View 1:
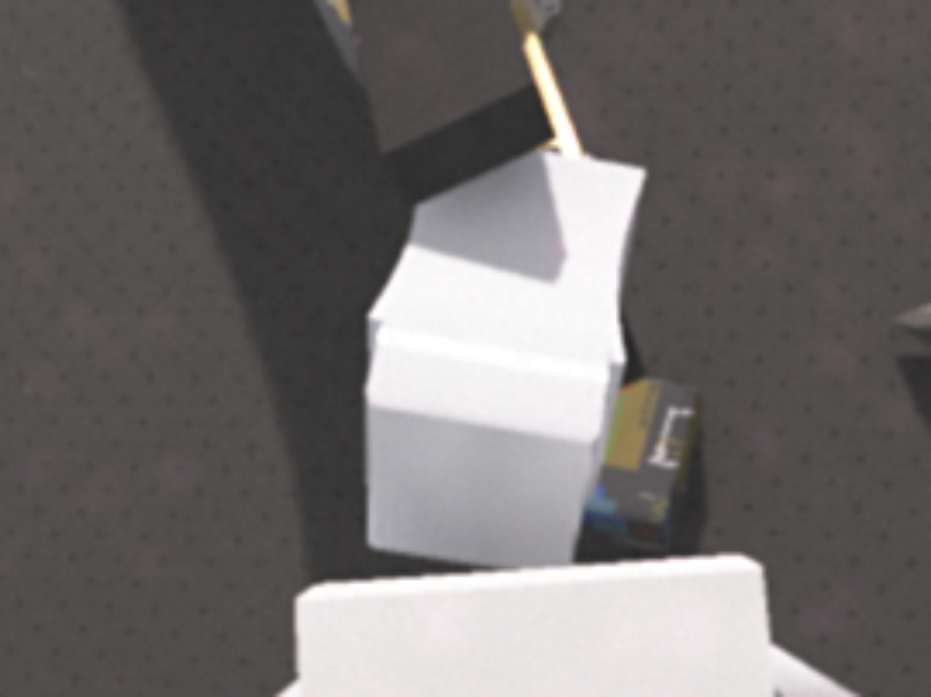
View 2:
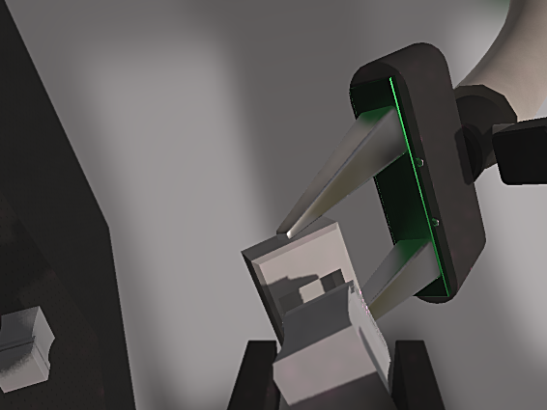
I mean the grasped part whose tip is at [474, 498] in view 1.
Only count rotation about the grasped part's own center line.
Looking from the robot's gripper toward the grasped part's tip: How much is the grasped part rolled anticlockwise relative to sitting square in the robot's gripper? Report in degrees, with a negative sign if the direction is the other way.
27

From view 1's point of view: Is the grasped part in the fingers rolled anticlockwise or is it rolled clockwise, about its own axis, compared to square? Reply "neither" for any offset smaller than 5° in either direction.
Clockwise

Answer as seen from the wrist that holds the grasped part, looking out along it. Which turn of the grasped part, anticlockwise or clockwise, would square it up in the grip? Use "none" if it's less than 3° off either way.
Clockwise

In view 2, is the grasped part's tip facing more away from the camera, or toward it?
Away

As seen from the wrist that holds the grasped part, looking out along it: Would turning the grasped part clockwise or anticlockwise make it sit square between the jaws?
Clockwise
